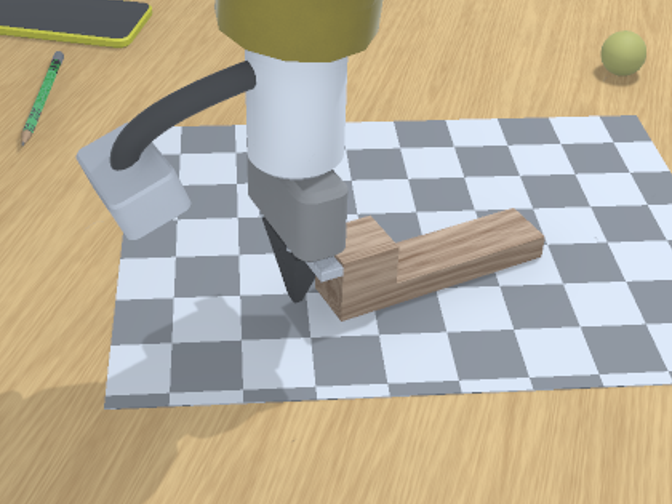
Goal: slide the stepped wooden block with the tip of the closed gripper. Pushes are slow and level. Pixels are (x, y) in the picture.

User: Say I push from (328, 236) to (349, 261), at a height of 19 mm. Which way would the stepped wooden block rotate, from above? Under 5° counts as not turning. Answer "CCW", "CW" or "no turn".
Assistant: CCW
